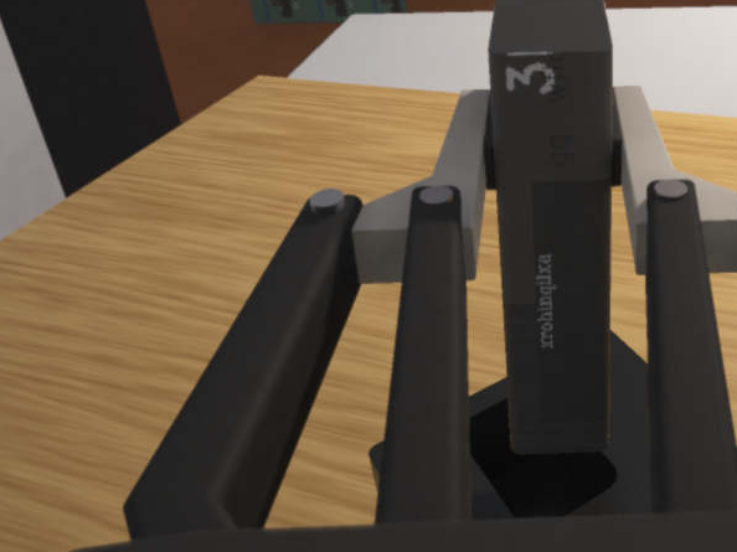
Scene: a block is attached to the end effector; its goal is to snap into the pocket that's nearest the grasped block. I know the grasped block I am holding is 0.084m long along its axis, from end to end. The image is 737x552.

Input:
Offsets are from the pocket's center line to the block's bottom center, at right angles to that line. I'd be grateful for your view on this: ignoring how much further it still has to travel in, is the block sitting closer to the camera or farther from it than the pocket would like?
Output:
closer
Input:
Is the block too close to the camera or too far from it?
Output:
Too close
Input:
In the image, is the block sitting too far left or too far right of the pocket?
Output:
Right
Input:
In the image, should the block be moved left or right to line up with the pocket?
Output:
Left
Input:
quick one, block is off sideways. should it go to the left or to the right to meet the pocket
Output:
to the left
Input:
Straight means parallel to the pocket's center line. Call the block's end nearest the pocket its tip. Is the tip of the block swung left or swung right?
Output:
It's swung left.
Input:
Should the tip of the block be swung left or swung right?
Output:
It should be swung right.
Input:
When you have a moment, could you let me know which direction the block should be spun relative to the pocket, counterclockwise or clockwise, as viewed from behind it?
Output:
Counterclockwise
